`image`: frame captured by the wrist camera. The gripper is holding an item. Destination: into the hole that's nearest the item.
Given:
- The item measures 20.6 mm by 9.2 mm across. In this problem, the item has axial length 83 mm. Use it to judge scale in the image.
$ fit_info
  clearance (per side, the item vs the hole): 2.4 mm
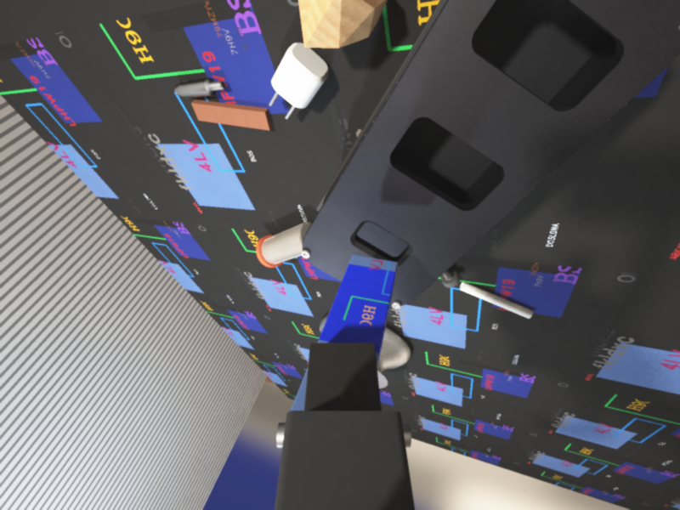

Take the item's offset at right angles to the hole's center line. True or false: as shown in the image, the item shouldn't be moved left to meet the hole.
True

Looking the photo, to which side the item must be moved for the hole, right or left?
Right

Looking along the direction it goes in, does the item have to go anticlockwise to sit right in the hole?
No

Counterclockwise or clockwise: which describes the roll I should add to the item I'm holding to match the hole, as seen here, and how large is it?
Clockwise, 28°.

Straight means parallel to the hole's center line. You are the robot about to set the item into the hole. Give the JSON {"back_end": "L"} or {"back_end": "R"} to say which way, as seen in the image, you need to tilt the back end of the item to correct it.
{"back_end": "R"}

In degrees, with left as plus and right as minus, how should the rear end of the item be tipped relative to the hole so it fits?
-2°

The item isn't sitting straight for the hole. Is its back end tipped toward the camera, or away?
Toward
